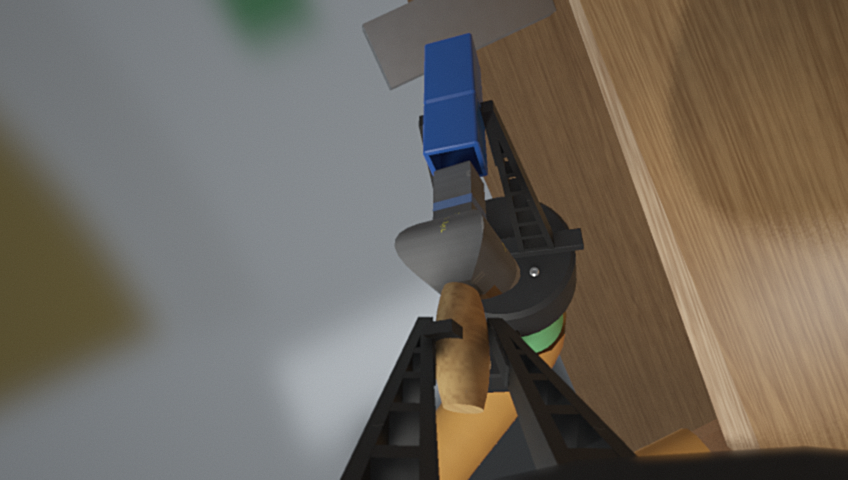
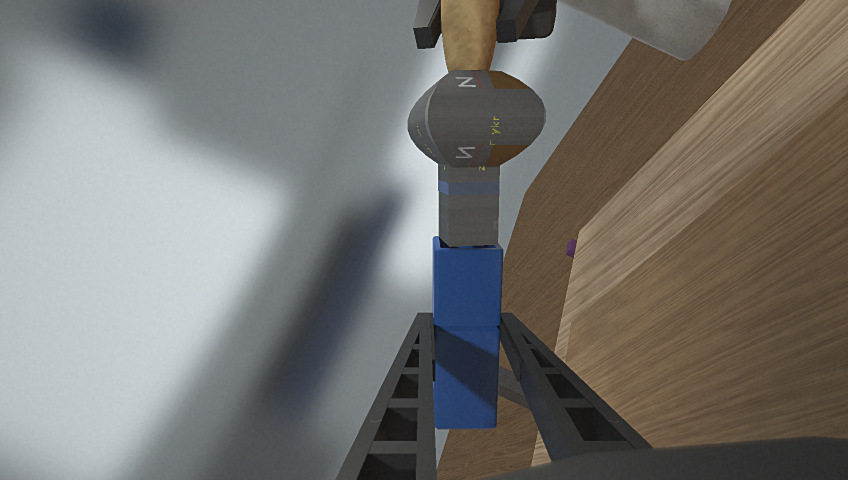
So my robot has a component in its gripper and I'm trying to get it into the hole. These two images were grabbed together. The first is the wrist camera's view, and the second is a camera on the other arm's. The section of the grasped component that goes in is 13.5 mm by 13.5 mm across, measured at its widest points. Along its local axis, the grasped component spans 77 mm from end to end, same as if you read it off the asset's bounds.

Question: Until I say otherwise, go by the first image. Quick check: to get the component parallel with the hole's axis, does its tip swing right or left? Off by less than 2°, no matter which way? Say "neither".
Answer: neither
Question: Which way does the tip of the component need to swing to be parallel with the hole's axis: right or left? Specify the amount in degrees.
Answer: left, 1°
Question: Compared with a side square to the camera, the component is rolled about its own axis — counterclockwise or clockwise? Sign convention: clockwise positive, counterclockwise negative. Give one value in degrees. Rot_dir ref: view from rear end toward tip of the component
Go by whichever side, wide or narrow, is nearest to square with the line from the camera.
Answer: -22
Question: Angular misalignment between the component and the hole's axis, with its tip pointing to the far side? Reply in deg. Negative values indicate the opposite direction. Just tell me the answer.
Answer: 1
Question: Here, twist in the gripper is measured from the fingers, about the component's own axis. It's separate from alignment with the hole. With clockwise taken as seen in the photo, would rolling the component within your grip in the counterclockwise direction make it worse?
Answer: Yes
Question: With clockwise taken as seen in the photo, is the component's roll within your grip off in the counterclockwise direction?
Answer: Yes
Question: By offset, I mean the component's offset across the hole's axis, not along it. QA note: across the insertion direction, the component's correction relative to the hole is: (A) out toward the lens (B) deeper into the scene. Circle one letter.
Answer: A
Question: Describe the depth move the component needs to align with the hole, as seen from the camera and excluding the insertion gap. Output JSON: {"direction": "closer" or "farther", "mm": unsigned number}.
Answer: {"direction": "closer", "mm": 5}
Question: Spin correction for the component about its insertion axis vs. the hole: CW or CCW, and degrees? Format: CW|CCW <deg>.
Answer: CW 10
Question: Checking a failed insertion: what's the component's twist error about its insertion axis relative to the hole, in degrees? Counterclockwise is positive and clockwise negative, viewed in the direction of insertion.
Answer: 10°
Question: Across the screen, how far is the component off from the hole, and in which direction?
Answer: 1 mm to the right
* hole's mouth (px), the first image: (456, 165)
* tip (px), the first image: (459, 176)
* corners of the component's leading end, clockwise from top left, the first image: (434, 171), (469, 160), (482, 181), (450, 190)
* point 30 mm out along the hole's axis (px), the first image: (458, 241)
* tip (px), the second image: (466, 241)
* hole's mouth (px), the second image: (466, 242)
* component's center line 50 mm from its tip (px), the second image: (468, 50)
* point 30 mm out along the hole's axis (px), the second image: (468, 136)
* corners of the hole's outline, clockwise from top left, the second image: (438, 236), (488, 236), (496, 248), (440, 248)
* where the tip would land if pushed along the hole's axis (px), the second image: (466, 245)
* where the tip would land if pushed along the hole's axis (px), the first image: (459, 173)
